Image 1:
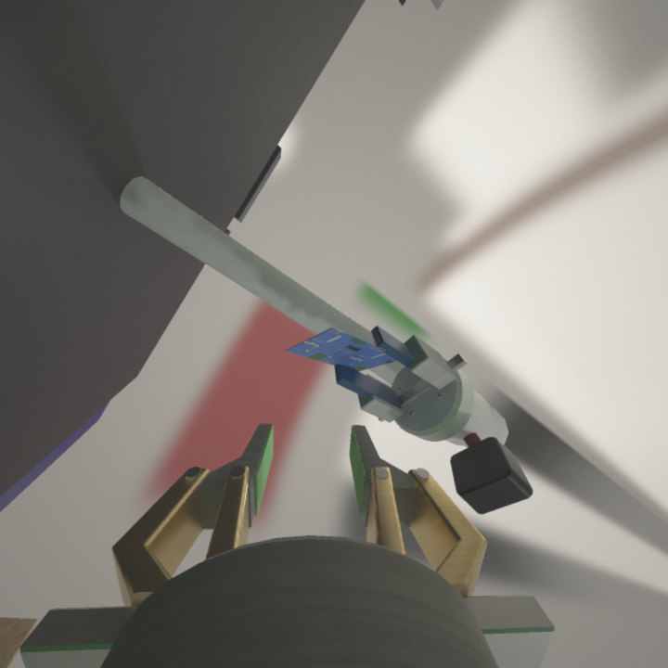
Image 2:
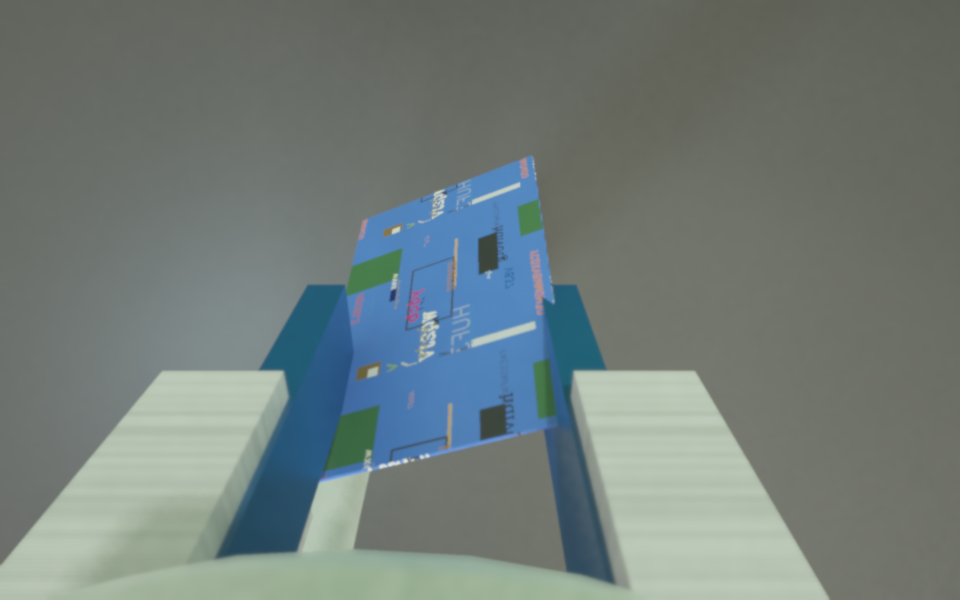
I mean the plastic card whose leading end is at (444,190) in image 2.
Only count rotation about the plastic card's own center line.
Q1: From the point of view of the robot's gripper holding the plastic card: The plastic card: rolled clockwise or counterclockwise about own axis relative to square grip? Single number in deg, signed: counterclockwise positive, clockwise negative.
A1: 23.8

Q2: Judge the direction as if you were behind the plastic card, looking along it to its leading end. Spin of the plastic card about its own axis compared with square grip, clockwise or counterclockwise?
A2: Counterclockwise
